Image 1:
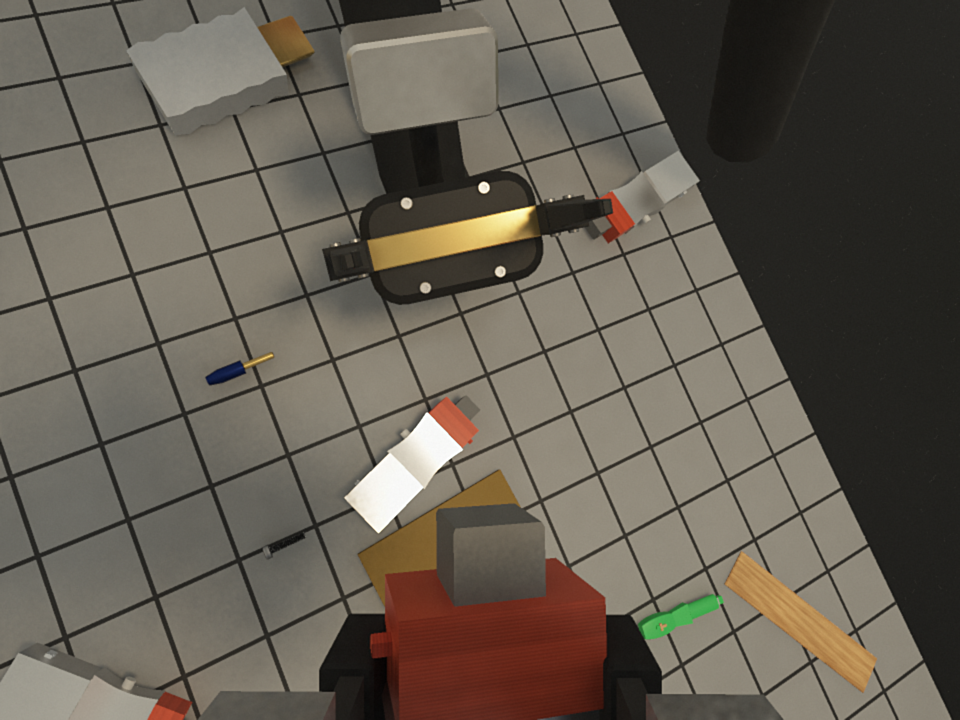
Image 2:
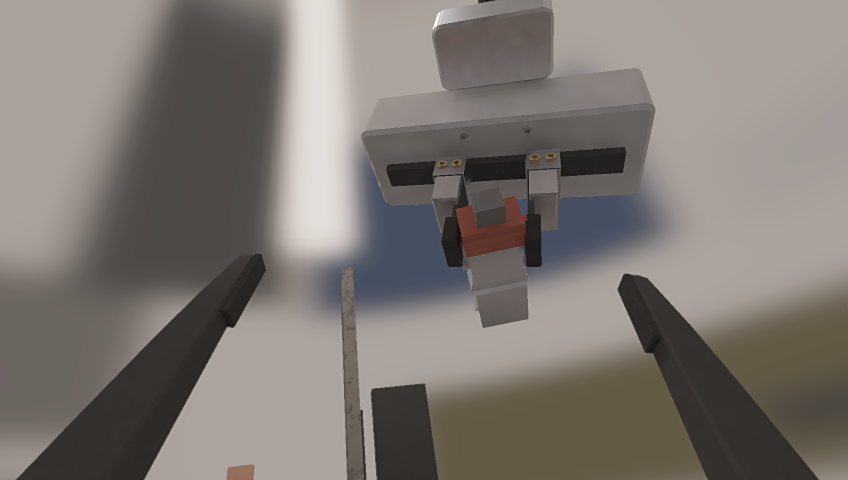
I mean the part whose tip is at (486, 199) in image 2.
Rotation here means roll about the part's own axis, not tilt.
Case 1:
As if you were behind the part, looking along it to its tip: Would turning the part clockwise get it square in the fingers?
No
